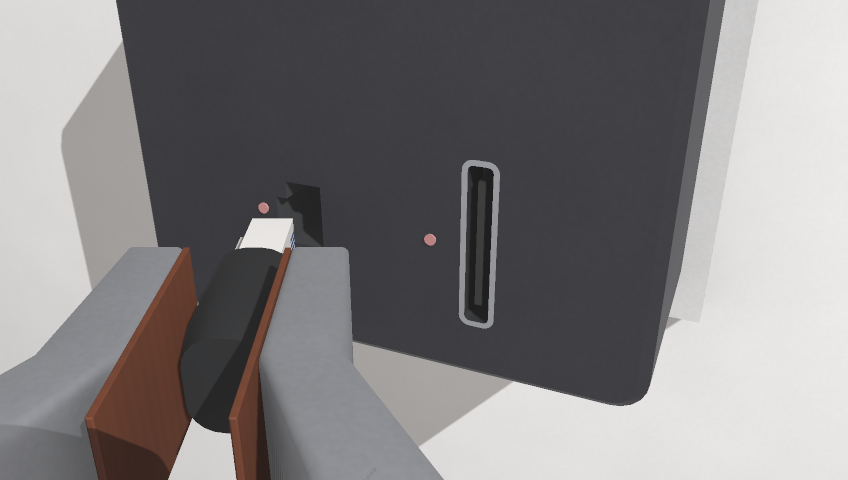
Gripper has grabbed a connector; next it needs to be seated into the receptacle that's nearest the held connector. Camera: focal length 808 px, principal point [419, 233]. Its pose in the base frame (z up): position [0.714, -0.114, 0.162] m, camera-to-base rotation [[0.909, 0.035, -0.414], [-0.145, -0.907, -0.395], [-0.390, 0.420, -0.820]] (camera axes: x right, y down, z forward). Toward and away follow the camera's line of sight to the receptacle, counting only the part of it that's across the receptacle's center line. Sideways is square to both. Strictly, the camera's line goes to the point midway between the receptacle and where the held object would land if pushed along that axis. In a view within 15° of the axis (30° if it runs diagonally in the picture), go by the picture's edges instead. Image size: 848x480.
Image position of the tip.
[275, 249]

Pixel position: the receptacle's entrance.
[304, 215]

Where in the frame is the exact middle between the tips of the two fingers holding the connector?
[244, 315]

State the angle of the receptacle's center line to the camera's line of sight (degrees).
40 deg

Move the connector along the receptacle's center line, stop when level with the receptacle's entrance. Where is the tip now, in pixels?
[310, 220]

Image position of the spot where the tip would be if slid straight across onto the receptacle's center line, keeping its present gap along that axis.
[269, 243]

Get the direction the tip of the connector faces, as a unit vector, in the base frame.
[-0.39, 0.04, -0.92]

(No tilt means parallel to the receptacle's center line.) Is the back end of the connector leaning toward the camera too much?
Yes

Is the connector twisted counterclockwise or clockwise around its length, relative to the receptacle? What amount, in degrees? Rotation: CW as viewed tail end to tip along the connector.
0 deg

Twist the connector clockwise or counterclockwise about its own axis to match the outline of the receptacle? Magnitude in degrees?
0 deg

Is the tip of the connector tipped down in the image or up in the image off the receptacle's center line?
Up

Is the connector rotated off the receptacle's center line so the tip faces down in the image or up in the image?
Up

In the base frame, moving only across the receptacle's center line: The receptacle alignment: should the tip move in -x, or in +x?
-x

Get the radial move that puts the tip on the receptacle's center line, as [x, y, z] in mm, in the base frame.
[-1.0, 1.1, 0.0]

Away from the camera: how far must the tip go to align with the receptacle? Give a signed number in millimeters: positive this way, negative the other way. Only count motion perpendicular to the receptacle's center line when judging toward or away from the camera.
0

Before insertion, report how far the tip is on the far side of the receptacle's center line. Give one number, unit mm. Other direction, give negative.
0

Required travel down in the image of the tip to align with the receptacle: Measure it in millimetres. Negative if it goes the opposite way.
-1

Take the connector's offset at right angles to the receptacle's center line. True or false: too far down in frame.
True
